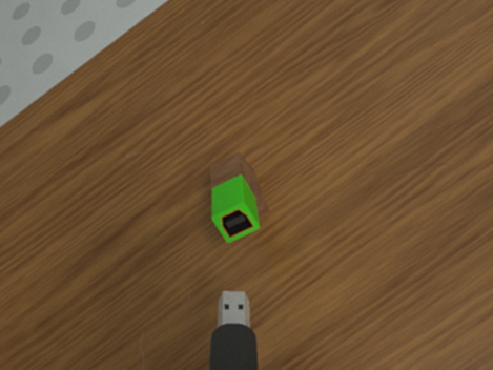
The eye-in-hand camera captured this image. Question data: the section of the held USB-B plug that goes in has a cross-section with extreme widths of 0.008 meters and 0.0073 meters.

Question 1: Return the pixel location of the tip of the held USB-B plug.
[233, 301]
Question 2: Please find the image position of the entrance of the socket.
[235, 222]
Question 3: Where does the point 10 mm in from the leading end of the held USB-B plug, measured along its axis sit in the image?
[233, 331]
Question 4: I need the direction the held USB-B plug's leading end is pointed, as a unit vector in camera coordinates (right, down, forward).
[0.03, -0.39, 0.92]
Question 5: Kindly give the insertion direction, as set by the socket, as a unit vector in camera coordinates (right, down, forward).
[-0.01, -0.37, 0.93]
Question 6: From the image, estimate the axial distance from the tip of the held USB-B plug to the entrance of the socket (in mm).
33.1
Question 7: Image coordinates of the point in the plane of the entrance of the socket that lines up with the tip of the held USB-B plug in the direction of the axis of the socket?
[230, 229]
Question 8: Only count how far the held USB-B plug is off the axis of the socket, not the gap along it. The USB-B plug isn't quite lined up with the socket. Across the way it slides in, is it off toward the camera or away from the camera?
away
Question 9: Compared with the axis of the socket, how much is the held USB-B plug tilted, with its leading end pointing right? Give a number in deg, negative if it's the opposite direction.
2.4
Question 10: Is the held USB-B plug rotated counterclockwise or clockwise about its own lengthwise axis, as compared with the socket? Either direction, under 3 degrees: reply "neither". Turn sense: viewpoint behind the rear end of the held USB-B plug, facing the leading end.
clockwise
